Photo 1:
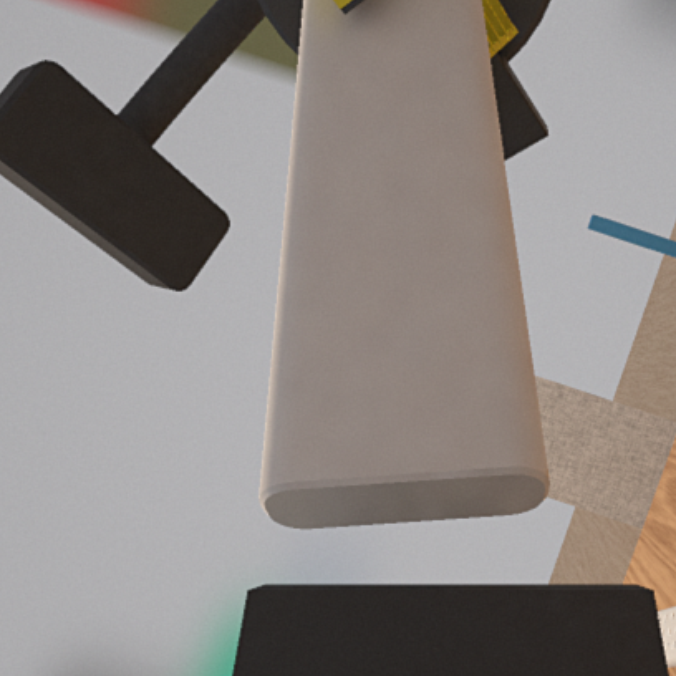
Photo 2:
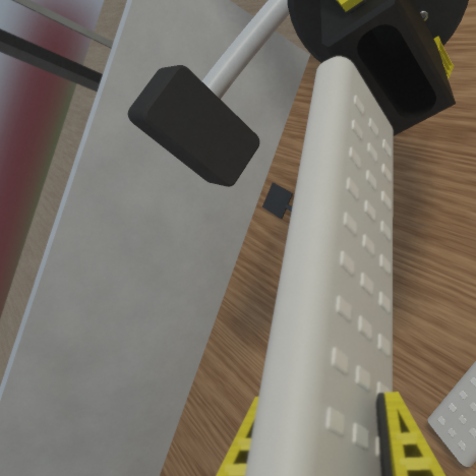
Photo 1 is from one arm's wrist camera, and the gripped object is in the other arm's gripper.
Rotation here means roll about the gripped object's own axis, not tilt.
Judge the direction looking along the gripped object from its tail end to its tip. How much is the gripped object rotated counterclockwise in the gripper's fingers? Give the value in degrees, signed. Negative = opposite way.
31
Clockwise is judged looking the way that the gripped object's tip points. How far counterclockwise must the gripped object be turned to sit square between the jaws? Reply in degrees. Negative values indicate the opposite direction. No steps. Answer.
-31
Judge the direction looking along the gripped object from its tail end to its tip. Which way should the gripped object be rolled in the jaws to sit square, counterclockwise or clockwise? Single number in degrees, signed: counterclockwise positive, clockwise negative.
-31
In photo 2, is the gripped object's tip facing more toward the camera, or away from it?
Away
